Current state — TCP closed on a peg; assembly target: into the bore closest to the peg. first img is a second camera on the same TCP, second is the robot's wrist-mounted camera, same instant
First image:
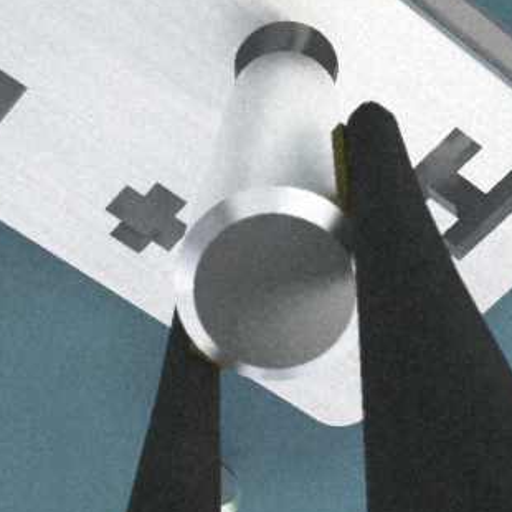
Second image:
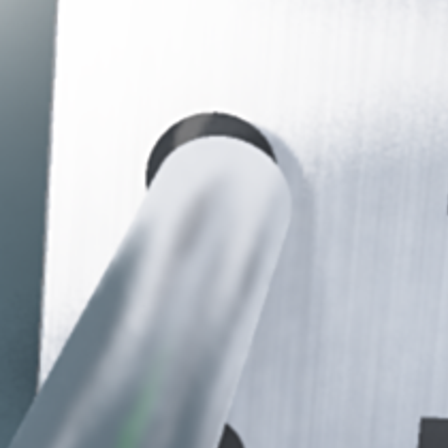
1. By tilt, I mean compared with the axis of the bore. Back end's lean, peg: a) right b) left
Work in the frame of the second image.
b
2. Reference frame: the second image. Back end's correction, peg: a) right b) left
a
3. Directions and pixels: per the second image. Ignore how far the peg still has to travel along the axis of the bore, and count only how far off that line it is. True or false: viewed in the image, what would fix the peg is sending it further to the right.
False
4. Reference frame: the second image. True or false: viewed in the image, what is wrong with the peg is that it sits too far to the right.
True
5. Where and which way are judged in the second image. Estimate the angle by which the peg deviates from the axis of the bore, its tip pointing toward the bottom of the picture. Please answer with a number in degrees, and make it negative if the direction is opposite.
-12
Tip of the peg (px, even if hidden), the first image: (284, 103)
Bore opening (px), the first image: (286, 68)
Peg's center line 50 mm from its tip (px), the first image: (281, 163)
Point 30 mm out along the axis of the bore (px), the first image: (289, 148)
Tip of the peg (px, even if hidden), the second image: (224, 196)
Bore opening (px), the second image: (211, 177)
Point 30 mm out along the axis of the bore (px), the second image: (226, 225)
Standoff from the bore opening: 12 mm
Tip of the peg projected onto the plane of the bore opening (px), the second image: (218, 177)
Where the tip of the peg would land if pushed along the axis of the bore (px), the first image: (283, 72)
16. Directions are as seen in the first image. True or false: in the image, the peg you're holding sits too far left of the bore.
True
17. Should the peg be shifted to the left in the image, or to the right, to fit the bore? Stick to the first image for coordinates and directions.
It should be shifted to the right.
